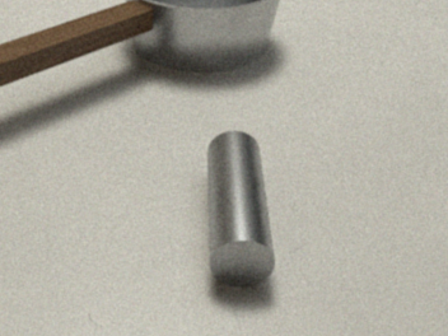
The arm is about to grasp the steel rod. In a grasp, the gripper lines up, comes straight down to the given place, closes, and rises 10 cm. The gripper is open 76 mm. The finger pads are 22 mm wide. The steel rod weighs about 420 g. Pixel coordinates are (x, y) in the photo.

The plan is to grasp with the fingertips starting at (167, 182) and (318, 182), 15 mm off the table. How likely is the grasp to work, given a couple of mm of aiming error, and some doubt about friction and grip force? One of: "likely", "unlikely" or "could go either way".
could go either way
